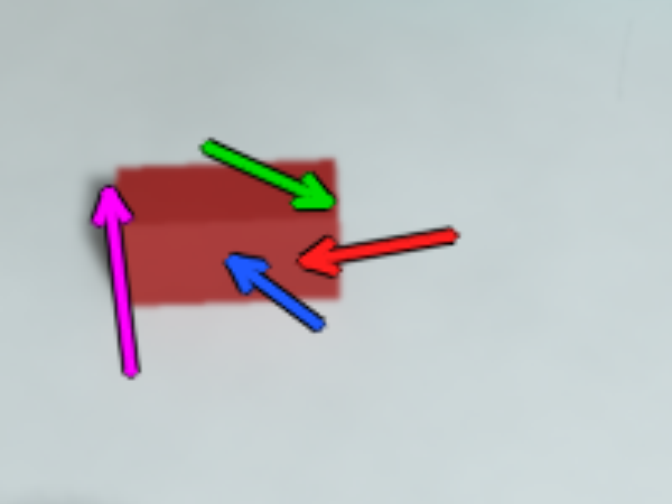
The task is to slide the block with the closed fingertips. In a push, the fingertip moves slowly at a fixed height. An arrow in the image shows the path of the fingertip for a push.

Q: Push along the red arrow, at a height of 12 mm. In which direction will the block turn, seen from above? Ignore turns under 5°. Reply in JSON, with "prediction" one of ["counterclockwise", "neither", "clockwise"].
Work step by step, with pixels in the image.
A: The push goes from (451, 235) to (305, 261).
In the image, it goes mostly left.
The center of mass is at (229, 233). Projected to the push's height, it's at (229, 243).
The push's line passes below the center of mass.
Pushing left, below the center of mass, turns it clockwise.
Answer: {"prediction": "clockwise"}
